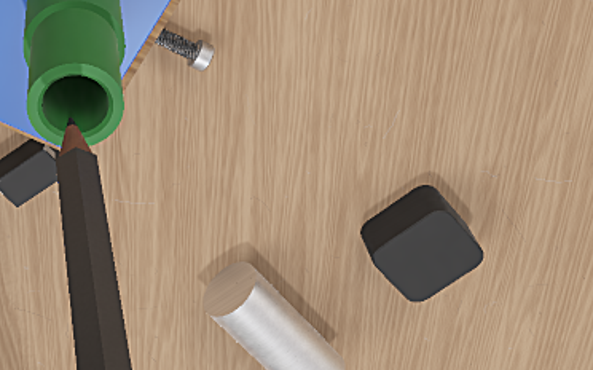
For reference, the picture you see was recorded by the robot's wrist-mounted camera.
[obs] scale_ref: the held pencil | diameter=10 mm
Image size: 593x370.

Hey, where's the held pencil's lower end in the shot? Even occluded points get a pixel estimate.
x=70, y=119
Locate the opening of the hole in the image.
x=75, y=106
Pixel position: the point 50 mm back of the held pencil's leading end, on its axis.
x=90, y=270
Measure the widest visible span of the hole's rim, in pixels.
67 px
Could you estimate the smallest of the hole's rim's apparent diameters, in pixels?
58 px
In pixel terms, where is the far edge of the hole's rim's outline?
x=75, y=135
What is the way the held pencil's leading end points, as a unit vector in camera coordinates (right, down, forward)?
[-0.15, -0.53, 0.84]
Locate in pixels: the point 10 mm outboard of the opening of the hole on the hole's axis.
x=75, y=129
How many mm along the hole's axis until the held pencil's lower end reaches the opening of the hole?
3 mm
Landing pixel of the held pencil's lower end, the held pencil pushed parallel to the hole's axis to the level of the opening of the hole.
x=70, y=113
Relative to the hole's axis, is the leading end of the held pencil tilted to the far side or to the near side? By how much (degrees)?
Near side, 4°
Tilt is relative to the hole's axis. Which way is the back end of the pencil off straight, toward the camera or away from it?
Away from the camera, by 4°.
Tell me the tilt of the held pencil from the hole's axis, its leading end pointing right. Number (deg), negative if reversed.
-4
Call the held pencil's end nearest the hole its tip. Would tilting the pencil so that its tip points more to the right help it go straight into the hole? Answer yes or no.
yes
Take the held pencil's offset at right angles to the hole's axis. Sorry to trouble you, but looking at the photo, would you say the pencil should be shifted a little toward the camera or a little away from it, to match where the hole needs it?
toward
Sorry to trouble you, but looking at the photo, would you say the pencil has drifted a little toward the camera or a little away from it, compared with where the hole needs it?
away
